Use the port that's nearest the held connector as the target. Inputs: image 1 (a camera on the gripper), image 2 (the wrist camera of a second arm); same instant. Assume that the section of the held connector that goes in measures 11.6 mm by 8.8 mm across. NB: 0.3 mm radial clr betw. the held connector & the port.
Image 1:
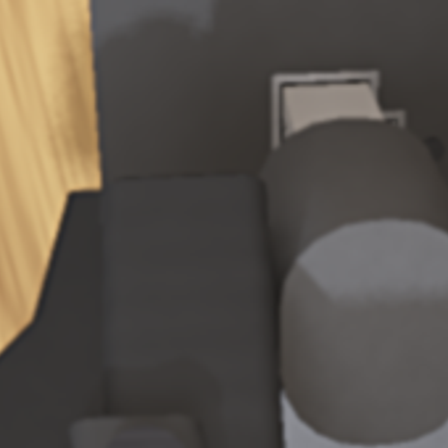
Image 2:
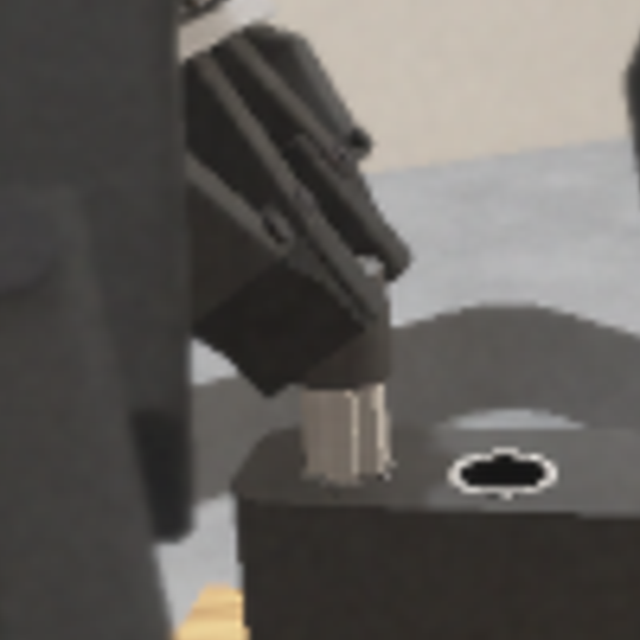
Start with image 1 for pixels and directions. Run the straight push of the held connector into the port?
Yes. It's lined up and straight, so slide it straight in.
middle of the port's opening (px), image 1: (324, 153)
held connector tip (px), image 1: (324, 154)
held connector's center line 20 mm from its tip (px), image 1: (355, 255)
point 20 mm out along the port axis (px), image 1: (355, 254)
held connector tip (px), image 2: (348, 468)
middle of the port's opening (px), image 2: (348, 469)
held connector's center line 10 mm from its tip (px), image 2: (343, 406)
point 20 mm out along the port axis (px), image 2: (338, 345)
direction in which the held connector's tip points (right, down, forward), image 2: [0.10, 0.98, 0.15]
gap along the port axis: 0 mm
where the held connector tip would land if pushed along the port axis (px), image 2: (348, 469)
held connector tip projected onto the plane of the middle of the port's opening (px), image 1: (324, 153)
